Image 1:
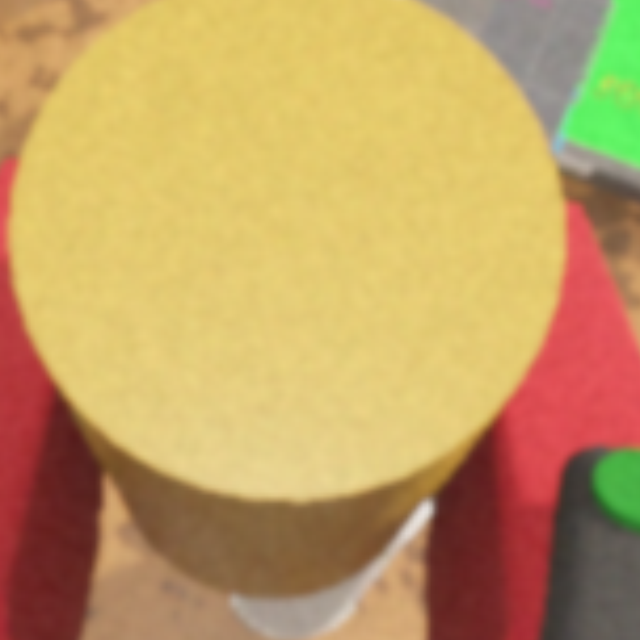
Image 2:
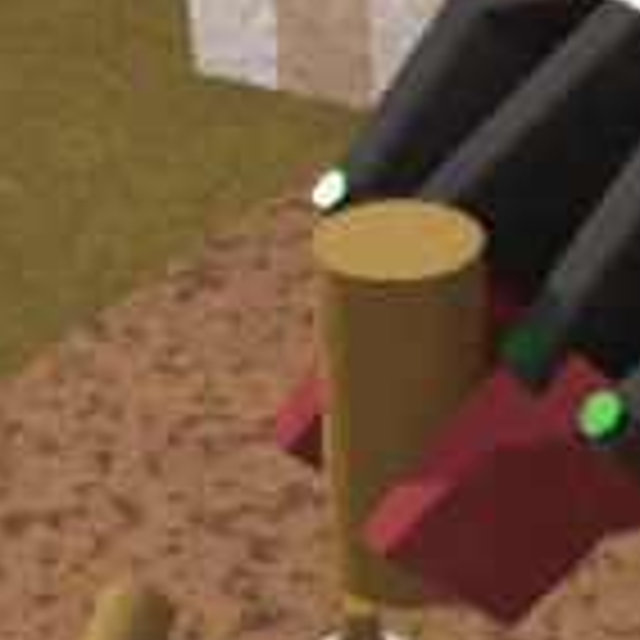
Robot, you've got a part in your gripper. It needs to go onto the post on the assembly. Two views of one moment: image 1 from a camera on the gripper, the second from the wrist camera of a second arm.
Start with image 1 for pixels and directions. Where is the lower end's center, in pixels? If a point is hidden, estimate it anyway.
(272, 437)
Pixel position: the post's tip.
(344, 388)
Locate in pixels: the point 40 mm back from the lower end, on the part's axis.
(287, 255)
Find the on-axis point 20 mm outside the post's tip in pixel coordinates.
(365, 316)
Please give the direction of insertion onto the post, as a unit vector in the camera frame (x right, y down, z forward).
[-0.06, 0.28, 0.96]
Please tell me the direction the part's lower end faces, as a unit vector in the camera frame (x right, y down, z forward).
[-0.06, 0.28, 0.96]
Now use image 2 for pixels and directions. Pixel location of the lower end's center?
(406, 564)
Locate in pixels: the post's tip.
(359, 605)
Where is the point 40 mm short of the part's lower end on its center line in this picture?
(398, 272)
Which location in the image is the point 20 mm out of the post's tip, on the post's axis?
(353, 472)
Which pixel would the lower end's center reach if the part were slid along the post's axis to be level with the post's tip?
(408, 611)
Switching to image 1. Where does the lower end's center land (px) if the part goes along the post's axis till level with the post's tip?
(270, 456)
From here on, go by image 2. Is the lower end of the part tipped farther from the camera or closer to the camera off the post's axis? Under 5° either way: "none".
none
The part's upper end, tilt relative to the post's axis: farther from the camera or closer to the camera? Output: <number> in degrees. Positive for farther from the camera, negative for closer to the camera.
-0.1
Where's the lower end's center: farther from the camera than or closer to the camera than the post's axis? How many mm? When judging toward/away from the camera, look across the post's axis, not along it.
closer, 2 mm
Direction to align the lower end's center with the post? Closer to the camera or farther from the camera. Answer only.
farther
